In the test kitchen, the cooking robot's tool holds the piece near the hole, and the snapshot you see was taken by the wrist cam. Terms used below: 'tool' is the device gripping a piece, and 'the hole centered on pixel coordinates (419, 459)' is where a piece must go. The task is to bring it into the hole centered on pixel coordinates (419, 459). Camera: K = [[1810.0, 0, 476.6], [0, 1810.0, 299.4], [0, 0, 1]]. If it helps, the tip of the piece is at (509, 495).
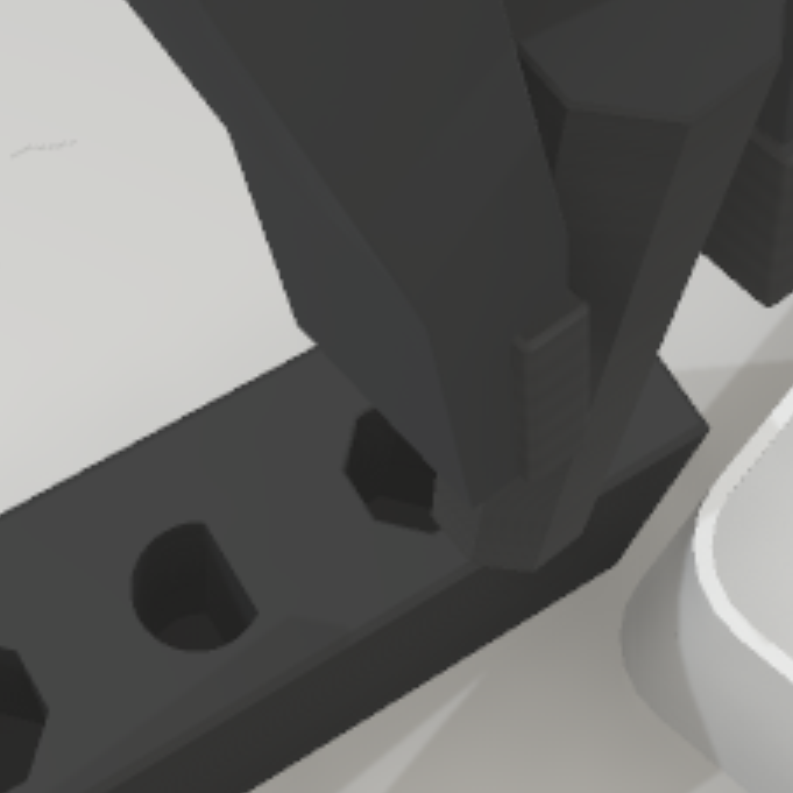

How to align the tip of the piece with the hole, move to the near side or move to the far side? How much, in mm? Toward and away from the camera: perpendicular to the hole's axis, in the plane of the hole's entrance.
Far side, 8.7 mm

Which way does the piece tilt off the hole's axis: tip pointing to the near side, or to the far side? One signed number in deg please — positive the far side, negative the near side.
3.6

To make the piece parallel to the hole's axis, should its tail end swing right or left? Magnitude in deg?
Right, 3.1°

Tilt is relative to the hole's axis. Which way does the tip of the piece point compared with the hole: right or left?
Right

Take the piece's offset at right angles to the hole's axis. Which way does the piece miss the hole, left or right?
right

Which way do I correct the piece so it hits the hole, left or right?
left
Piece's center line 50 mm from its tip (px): (550, 335)
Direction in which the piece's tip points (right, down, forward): [-0.05, 0.38, 0.92]
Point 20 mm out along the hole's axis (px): (436, 402)
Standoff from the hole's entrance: 22.8 mm
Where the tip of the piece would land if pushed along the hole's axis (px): (483, 554)
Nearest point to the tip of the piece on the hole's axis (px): (439, 393)
